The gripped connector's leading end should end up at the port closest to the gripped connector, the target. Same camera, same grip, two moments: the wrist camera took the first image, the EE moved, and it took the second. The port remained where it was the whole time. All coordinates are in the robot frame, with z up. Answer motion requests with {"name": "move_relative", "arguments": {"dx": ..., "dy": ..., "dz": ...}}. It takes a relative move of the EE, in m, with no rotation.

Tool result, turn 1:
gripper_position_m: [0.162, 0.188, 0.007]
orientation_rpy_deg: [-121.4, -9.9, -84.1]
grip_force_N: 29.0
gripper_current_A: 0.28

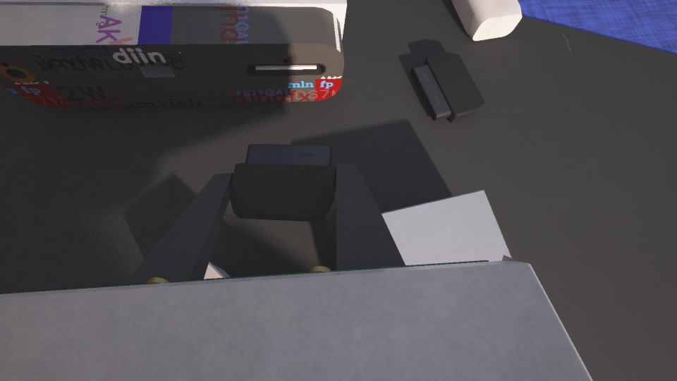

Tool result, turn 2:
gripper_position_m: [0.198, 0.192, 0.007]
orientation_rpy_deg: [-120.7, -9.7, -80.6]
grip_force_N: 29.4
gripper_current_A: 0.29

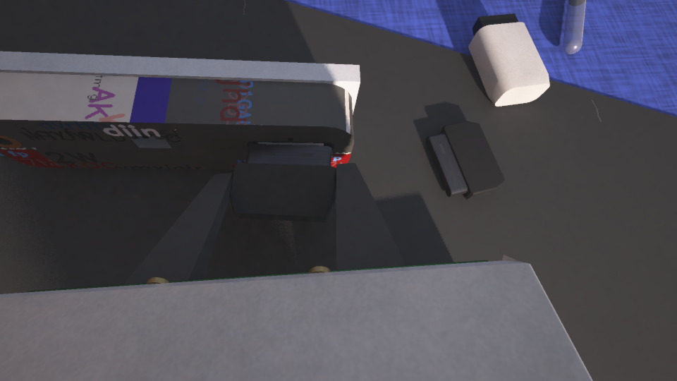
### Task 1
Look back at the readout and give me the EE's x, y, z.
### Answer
[0.198, 0.192, 0.007]
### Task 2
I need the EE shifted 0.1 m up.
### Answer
{"name": "move_relative", "arguments": {"dx": 0.000, "dy": 0.000, "dz": 0.100}}
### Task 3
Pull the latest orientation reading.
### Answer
[-120.7, -9.7, -80.6]
